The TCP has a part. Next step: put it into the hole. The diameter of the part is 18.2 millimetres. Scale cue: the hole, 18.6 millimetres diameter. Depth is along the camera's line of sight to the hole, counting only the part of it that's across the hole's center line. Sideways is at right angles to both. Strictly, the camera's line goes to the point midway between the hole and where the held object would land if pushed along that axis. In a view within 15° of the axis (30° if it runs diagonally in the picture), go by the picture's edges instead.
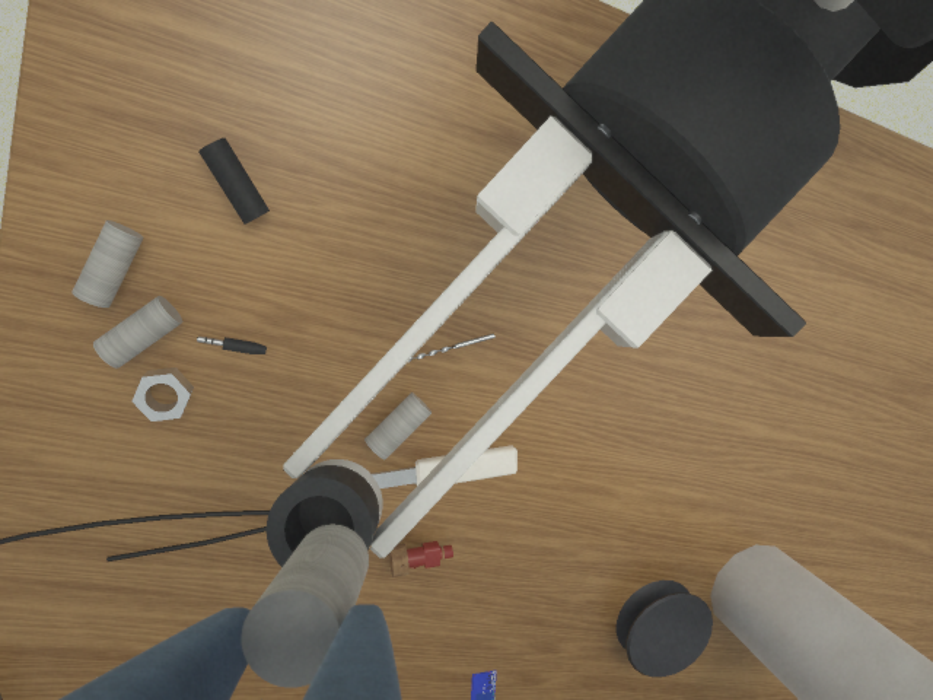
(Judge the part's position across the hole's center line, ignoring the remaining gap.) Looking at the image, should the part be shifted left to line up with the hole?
Yes
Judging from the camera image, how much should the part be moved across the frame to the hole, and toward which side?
7.0 mm toward the left
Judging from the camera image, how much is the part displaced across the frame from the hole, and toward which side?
7.0 mm toward the right
